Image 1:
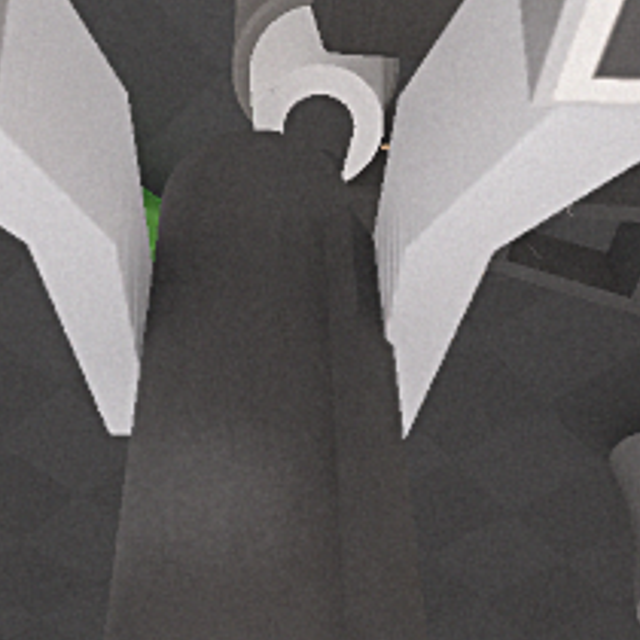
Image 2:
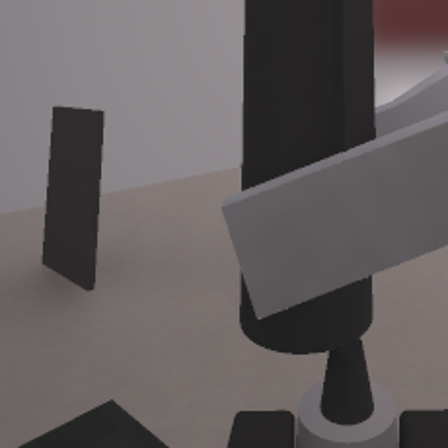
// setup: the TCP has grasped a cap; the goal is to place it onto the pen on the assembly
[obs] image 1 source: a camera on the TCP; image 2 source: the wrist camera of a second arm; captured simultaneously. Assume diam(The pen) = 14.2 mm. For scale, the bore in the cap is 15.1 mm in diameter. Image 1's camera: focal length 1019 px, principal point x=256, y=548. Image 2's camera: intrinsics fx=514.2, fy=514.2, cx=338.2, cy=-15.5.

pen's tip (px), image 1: x=320, y=169
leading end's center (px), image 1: x=256, y=218
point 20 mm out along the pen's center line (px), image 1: x=327, y=299
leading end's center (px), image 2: x=306, y=317
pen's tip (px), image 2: x=346, y=342
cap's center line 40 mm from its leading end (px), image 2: x=306, y=36
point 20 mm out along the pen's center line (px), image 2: x=344, y=184
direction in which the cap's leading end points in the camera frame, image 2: [0.01, 0.99, -0.13]
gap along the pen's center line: 0.6 mm
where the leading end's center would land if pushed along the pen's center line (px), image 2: x=306, y=321
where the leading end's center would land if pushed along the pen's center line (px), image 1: x=256, y=215

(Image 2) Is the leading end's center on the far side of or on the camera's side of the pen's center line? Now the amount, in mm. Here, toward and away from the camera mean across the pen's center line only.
far side, 5.7 mm

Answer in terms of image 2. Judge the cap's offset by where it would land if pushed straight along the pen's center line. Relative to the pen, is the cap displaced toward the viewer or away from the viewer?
Away from the viewer

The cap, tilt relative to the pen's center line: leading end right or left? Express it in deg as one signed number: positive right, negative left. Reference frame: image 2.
0
